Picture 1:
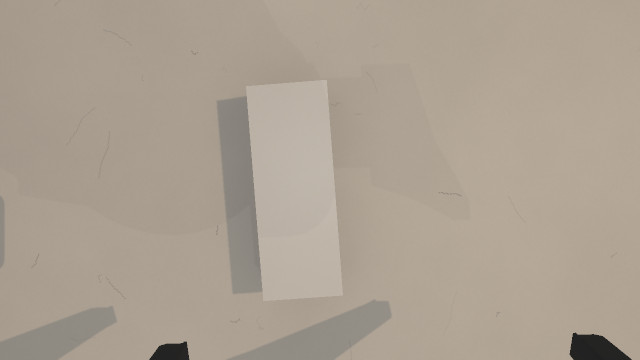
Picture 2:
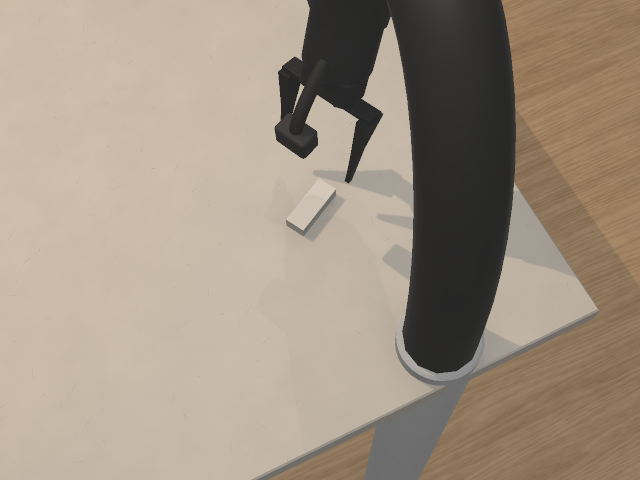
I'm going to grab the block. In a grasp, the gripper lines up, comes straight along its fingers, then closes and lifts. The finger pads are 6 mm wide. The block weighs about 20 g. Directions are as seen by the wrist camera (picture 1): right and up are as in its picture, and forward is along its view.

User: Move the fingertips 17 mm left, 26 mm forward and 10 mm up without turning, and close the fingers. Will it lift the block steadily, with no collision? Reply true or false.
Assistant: false

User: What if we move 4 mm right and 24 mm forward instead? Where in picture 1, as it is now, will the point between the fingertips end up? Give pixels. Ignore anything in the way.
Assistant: [381, 313]

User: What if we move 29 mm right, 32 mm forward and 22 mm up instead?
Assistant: [461, 228]

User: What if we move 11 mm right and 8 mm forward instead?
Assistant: [419, 335]
